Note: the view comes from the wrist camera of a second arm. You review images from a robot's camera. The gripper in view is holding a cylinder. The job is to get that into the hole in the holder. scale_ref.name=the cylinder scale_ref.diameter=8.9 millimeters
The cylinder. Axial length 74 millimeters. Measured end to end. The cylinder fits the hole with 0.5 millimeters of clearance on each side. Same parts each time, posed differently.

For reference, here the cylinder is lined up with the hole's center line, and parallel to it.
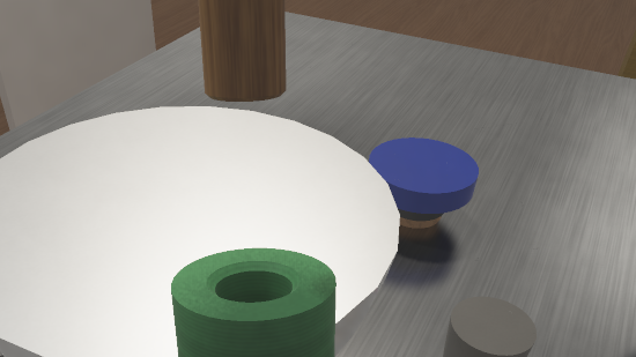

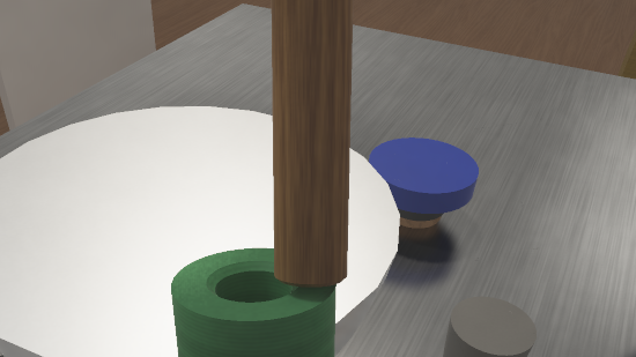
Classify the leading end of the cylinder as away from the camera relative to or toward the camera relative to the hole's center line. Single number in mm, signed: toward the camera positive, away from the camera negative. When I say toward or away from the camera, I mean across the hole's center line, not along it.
+2

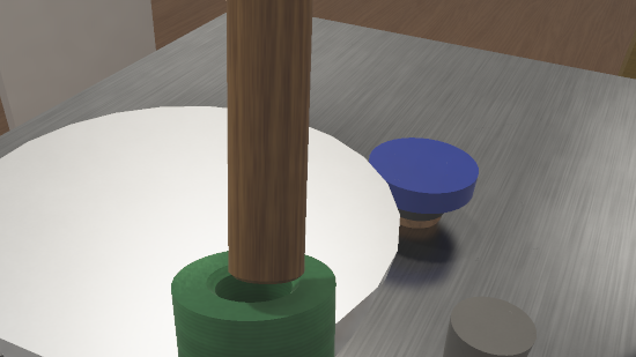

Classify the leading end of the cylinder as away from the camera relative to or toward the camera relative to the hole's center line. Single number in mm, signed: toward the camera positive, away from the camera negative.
+5

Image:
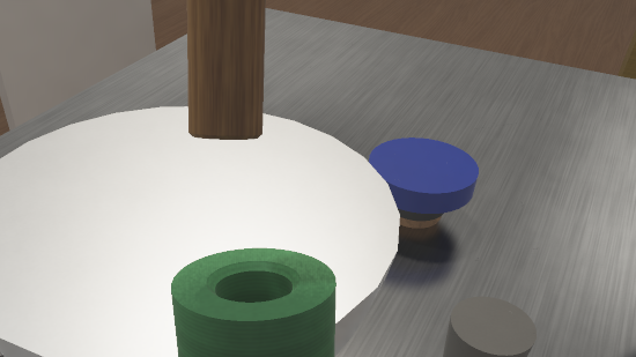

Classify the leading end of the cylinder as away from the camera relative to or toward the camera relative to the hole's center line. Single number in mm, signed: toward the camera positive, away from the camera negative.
-5

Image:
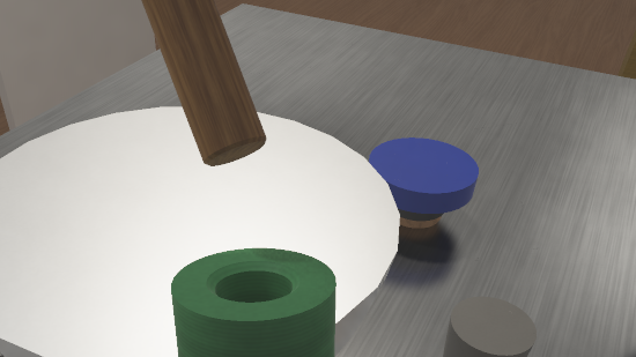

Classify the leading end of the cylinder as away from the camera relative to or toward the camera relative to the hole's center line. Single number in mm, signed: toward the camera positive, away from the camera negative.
-11

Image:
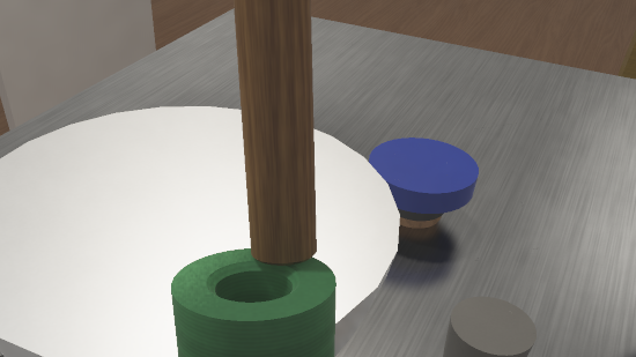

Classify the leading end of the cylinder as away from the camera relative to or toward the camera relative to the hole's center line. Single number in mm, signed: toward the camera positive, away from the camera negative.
-7

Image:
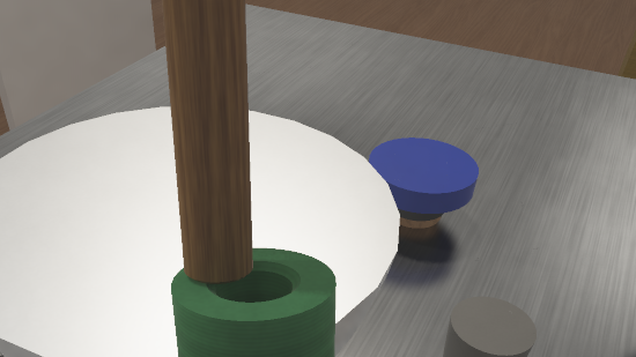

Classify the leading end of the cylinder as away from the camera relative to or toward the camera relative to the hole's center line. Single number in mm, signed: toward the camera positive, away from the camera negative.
-3

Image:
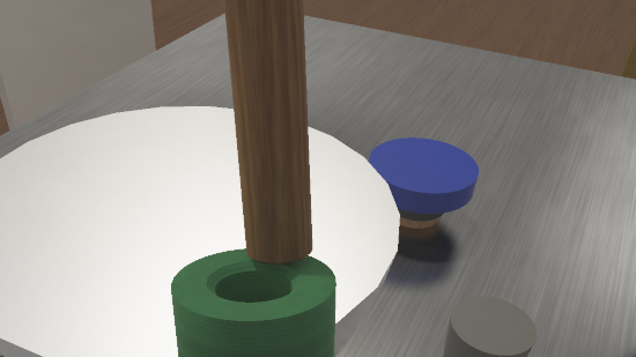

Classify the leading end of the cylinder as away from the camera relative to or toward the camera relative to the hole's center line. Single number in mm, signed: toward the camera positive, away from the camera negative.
-6
